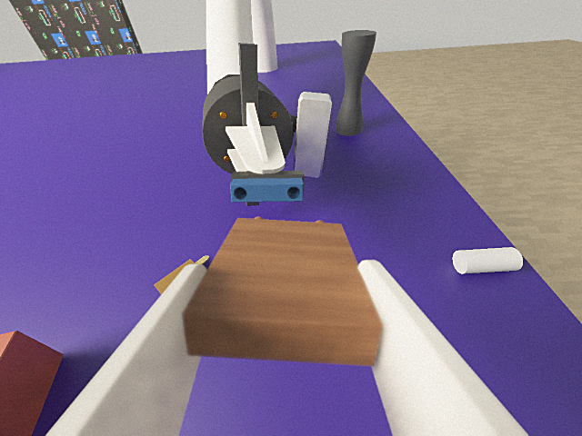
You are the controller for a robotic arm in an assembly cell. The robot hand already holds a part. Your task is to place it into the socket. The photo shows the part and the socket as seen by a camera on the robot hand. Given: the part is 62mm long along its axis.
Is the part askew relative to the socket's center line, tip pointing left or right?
Right

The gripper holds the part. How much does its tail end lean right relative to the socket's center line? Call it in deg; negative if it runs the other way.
-3

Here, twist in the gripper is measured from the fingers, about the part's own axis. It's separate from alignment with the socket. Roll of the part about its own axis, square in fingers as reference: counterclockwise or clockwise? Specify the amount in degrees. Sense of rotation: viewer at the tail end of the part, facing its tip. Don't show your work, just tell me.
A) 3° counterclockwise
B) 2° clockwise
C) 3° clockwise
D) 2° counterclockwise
C

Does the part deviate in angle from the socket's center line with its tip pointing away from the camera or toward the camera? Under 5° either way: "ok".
ok

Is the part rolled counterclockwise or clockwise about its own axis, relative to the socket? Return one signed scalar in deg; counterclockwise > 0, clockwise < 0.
-3

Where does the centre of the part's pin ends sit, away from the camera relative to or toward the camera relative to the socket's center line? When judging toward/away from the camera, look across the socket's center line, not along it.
Away

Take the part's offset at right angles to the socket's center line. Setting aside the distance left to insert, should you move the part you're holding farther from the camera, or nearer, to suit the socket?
Nearer
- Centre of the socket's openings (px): x=267, y=193
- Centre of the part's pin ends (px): x=289, y=223
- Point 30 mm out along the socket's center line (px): x=263, y=216
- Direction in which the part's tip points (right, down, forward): [0.02, -0.35, 0.94]
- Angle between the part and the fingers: 3°
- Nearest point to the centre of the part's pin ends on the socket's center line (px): x=264, y=206
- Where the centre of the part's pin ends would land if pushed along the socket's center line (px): x=288, y=208
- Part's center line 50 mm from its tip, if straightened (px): x=295, y=306
